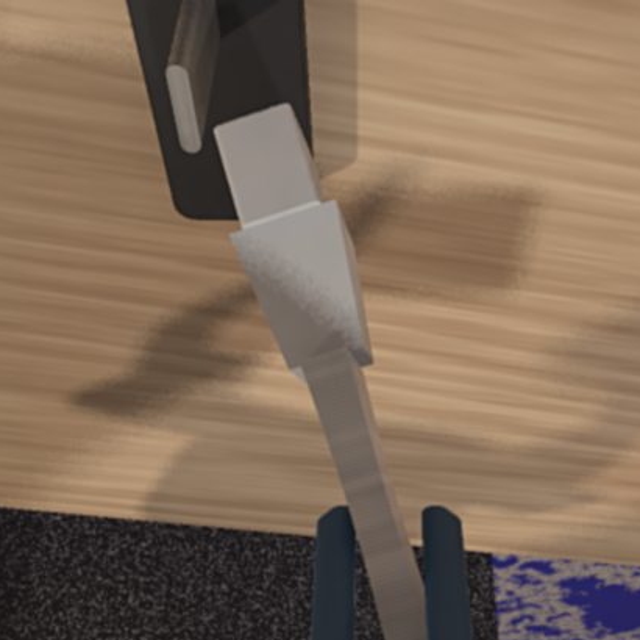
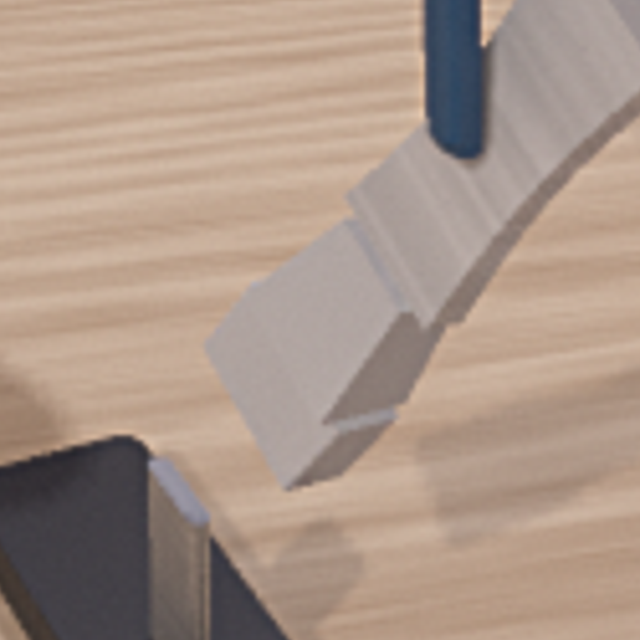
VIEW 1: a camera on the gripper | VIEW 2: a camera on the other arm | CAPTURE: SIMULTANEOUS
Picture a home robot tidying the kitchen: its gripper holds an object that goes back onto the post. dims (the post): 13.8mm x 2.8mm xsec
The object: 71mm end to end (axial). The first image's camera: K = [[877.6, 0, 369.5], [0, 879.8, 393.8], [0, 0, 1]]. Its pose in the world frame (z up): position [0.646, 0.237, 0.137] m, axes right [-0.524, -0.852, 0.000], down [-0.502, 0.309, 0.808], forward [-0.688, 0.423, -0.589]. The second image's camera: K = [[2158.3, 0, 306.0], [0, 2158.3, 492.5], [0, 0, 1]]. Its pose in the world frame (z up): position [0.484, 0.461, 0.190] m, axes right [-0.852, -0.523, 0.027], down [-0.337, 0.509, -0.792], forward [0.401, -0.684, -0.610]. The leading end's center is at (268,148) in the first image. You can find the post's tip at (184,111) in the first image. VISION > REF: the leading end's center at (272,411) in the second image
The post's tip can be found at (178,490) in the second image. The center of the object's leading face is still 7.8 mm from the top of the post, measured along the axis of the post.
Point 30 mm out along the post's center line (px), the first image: (151,273)
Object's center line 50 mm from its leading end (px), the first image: (380,523)
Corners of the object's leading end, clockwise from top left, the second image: (199,345), (262,332), (344,476), (282,493)
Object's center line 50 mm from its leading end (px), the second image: (504,140)
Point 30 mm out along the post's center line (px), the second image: (176,269)
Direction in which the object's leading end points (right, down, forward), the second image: [-0.47, 0.51, 0.72]
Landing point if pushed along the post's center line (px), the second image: (271,465)
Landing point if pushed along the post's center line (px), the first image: (272,111)
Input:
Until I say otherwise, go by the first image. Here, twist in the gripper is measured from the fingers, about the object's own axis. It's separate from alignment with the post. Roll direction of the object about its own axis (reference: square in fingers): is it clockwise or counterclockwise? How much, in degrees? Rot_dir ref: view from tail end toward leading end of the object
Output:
Counterclockwise, 6 deg
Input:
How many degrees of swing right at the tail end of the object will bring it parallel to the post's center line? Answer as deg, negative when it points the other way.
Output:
-23
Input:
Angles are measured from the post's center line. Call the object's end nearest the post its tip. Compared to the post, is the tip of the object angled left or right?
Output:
Left.
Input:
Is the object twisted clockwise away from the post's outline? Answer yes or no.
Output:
No
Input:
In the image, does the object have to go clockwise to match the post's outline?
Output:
Yes.
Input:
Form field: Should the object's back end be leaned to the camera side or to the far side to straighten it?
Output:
The back end should be leaned 22° to the camera side.
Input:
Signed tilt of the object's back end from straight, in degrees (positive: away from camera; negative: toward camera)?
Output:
+22°
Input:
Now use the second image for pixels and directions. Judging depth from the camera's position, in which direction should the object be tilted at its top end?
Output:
Away from the camera's position
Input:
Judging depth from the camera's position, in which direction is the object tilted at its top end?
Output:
Toward the camera's position
